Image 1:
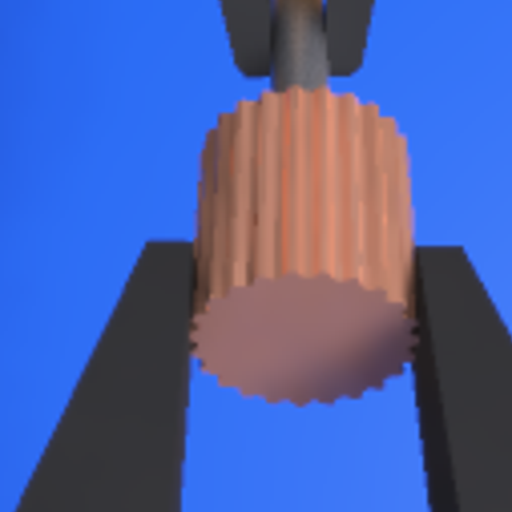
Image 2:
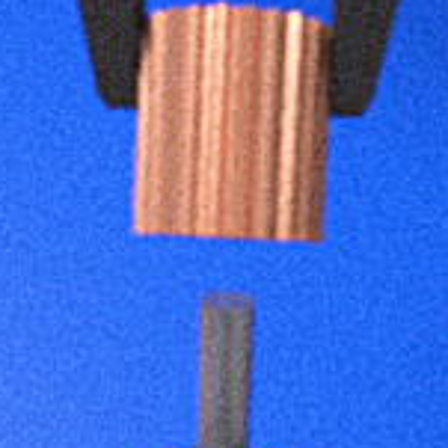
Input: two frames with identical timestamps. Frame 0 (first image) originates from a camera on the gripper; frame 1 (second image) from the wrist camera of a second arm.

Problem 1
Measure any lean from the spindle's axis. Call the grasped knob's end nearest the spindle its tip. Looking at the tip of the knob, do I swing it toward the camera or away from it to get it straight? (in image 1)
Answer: Away

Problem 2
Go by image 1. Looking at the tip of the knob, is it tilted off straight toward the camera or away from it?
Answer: Toward

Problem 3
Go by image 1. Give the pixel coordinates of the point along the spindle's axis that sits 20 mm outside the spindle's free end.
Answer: [305, 241]

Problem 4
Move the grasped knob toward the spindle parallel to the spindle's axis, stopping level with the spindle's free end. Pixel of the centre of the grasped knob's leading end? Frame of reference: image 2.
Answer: [225, 307]

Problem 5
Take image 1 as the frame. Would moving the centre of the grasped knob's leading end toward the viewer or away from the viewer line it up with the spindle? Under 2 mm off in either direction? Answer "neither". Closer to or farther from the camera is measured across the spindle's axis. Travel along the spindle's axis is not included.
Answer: away

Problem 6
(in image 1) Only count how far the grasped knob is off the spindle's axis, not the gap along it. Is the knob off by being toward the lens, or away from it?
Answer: Toward the lens, 2.9 mm.

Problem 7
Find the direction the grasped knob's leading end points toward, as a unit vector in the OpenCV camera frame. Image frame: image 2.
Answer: [-0.05, 0.99, 0.13]

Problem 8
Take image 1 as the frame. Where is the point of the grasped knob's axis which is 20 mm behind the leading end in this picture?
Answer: [304, 310]

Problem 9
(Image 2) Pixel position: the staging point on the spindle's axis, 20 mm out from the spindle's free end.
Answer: [231, 135]

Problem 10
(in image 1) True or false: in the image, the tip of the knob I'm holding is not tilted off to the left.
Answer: True

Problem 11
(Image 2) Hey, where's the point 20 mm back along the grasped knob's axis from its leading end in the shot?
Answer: [236, 62]

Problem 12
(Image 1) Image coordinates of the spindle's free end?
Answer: [302, 142]

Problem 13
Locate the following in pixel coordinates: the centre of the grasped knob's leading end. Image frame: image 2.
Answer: [227, 238]

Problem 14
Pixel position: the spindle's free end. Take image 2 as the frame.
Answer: [227, 299]

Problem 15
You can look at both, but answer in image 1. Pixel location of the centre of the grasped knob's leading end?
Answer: [304, 159]

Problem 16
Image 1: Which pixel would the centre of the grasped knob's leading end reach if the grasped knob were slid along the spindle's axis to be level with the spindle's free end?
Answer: [303, 119]

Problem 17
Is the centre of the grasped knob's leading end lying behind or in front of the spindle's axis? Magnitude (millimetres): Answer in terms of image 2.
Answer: in front, 3.0 mm

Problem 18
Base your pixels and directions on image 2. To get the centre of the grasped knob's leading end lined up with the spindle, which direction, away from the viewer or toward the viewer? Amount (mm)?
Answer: away, 3.0 mm
